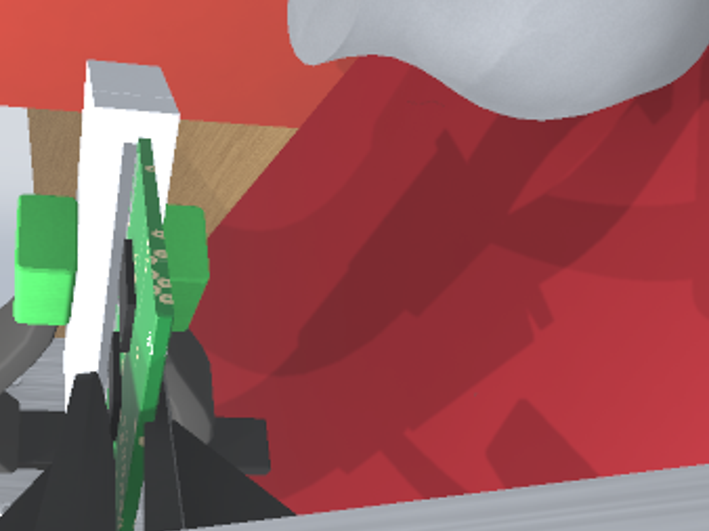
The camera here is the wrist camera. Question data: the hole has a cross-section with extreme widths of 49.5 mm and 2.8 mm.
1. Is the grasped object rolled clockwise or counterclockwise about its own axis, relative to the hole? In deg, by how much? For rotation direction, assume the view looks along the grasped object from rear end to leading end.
0°

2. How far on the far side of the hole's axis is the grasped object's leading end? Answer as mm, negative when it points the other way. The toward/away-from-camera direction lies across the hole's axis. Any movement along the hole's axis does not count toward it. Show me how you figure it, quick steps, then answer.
Leading end at [123, 298], hole at [115, 295]
Gap along the axis ≈ 9.4 mm
Pushed straight in, it lands at [118, 267]
Its miss has a component of 27.4 px towards the camera
Scale that way ≈ 5.53 px/mm
Offset = 27.4 / 5.53 = 5.0 mm
Answer: -5.0

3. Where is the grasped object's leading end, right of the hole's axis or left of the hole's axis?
right

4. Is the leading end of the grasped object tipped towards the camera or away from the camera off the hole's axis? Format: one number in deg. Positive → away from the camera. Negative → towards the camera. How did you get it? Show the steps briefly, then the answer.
Leading end at [123, 298]
30 mm back along its center line: [128, 441]
If it were straight, that would be at [143, 435]
The difference has a component of 4.6 px away from the camera
At about 6.47 px/mm, that's 4.6 / 6.47 = 0.7 mm
Its rear end leans asin(0.7 / 30) = 1° that way, so its leading end points towards the camera
Answer: -1

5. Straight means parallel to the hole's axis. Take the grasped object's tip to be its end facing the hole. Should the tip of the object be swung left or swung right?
It should be swung left.

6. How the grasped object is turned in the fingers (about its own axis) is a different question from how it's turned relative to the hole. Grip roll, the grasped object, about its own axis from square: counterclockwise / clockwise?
clockwise

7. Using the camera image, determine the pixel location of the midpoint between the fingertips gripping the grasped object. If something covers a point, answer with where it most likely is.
[129, 401]

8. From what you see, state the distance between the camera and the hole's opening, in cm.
12.1 cm
